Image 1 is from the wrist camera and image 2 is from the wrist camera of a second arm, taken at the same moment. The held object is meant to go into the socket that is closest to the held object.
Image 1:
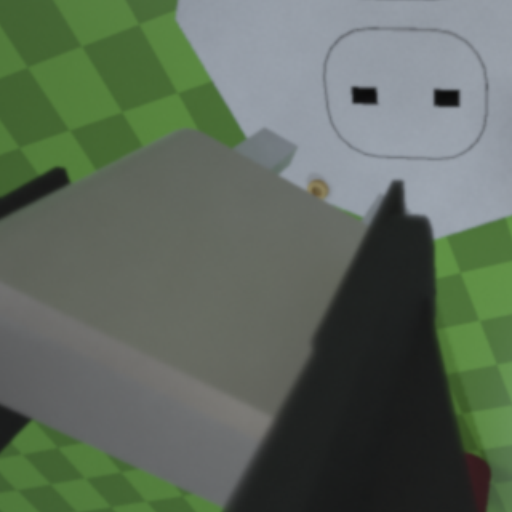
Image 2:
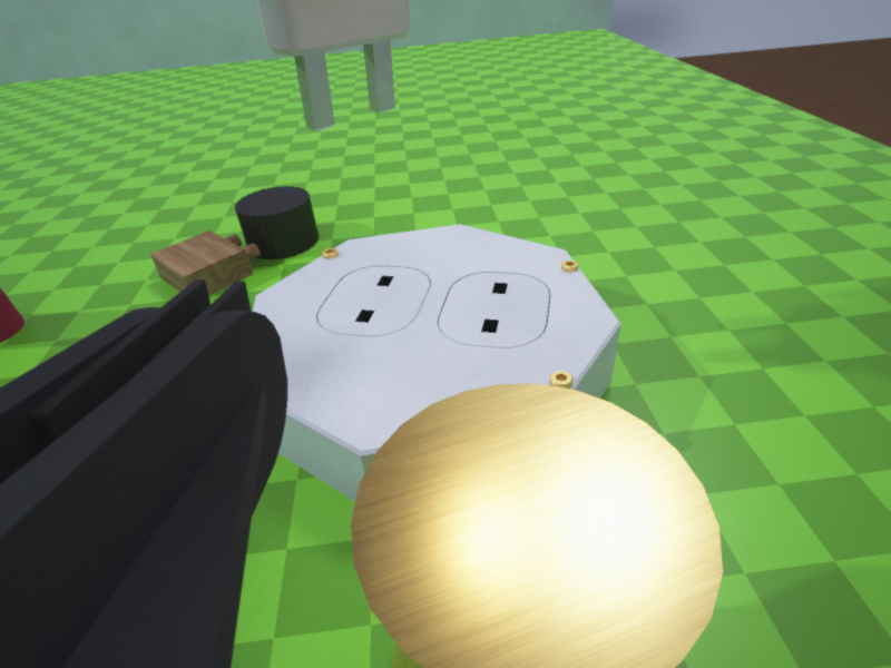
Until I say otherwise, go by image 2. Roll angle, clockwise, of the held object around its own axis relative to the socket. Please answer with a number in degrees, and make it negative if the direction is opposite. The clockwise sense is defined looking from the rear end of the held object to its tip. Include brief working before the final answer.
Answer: Across its tip, its midline runs from [311, 130] to [390, 108]
Matched to the socket, that would run from [333, 133] to [370, 106]
So it's rolled about 30° clockwise
Answer: 30

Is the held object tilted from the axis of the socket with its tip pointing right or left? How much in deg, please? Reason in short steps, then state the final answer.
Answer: Tip at [353, 118]
20 mm back along its center line: [343, 36]
If it were straight, that would be at [339, 37]
The difference has a component of 3.4 px right
At about 3.96 px/mm, that's 3.4 / 3.96 = 0.9 mm
Its rear end leans asin(0.9 / 20) = 3° that way, so its tip points left
Answer: left, 3°

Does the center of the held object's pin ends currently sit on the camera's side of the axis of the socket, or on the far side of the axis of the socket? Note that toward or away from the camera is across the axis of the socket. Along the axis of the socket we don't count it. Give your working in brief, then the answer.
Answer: Image 2: tip at [353, 118], socket at [375, 297]
Image 1: tip at [335, 177], socket at [405, 97]
Let g be the gap along the axis, d the offset away from image 2's camera, and s the offset to the right in image 2
s ≈ 2.4 mm
In image 2 it looks 49.7 mm out along the axis: 0.84 g + 0.54 d = 49.7
In image 1 it looks 18.4 mm out along the axis: 0.34 g + 0.82 d - 0.47 s = 18.4
Solving: g = 59.8 mm, d = -1.0 mm
Answer: camera's side

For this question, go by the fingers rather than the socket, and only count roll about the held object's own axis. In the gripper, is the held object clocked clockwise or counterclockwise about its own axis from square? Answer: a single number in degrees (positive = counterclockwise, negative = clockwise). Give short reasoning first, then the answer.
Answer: Across its tip, its midline runs from [311, 130] to [390, 108]
Square in the fingers, that would run from [333, 133] to [370, 106]
So it's rolled about 30° clockwise
Answer: -30

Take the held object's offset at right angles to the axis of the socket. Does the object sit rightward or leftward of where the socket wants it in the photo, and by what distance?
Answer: Rightward, 2.4 mm

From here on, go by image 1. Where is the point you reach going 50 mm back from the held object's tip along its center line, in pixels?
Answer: [171, 362]

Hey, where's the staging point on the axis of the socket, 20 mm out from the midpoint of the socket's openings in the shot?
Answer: [388, 120]

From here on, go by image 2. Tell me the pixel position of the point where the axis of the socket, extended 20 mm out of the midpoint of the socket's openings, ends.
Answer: [366, 245]

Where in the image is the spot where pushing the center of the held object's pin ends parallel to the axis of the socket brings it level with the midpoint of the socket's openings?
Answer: [382, 297]

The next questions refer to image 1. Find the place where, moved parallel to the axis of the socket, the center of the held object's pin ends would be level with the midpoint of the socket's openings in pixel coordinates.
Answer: [404, 87]
